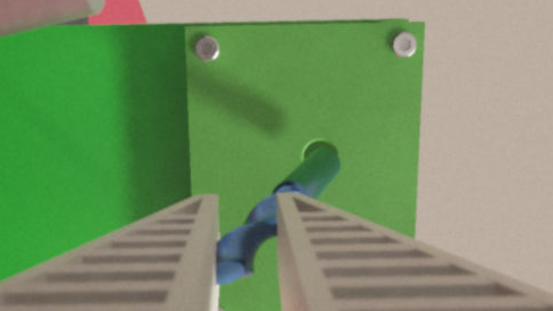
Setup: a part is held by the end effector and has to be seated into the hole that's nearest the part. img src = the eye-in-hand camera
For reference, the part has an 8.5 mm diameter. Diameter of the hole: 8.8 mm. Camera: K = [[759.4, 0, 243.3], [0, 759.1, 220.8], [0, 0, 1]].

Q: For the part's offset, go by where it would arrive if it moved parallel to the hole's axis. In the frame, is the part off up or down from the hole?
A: up

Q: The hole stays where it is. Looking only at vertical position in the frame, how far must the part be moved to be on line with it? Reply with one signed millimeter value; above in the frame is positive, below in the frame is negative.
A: -1 mm

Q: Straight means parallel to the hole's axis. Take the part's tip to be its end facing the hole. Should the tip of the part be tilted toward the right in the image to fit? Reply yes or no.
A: no

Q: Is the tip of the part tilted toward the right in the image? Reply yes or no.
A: yes

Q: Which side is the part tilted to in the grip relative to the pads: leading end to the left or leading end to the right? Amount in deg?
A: right, 19°

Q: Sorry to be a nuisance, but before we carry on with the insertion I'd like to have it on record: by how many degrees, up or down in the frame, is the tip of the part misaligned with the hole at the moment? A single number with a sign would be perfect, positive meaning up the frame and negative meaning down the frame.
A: +2°

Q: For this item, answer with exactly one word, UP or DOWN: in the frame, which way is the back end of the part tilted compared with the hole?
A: DOWN

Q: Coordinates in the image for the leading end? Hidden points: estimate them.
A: (324, 163)

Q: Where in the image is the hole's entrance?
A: (319, 156)

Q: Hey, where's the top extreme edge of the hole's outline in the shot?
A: (320, 140)

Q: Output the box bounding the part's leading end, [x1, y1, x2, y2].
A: [311, 150, 337, 176]

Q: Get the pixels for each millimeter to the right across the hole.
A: 3.7

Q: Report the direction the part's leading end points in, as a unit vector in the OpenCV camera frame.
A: [0.32, -0.30, 0.90]

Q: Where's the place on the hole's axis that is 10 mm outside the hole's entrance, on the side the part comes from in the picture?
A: (323, 164)

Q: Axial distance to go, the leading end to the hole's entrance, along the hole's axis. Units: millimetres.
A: Unclear from nearly end-on: about 2 to 23 mm. A side view would settle it.

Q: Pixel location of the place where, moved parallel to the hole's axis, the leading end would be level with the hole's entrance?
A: (320, 153)
